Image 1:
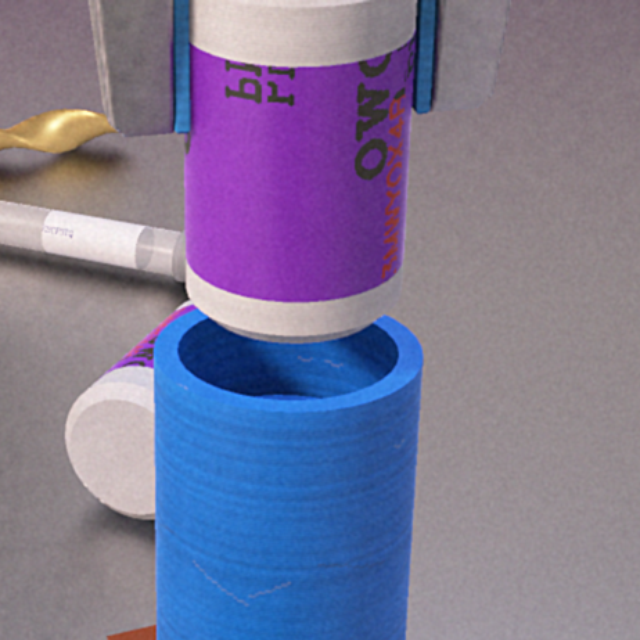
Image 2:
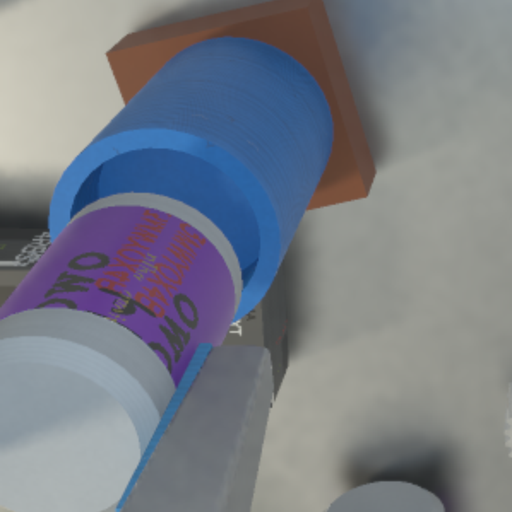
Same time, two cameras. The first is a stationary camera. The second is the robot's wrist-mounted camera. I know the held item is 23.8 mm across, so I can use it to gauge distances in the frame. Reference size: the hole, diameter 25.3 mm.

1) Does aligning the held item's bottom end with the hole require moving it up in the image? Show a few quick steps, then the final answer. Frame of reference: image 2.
Leading end at [153, 268], hole at [165, 236]
Gap along the axis ≈ 6.9 mm
Pushed straight in, it lands at [167, 247]
Its miss has a component of 11.8 px down in the image
Scale that way ≈ 6.85 px/mm
Offset = 11.8 / 6.85 = 1.7 mm
=> yes
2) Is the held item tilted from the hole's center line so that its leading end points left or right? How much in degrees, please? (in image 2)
right, 1°
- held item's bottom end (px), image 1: [293, 300]
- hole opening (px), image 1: [287, 349]
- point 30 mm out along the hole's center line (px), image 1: [294, 97]
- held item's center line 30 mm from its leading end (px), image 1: [297, 43]
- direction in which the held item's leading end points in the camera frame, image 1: [0.04, 0.87, 0.50]
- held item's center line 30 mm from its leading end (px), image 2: [76, 392]
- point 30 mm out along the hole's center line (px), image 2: [95, 338]
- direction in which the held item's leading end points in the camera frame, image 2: [-0.02, -0.43, 0.90]
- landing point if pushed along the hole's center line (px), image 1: [291, 356]
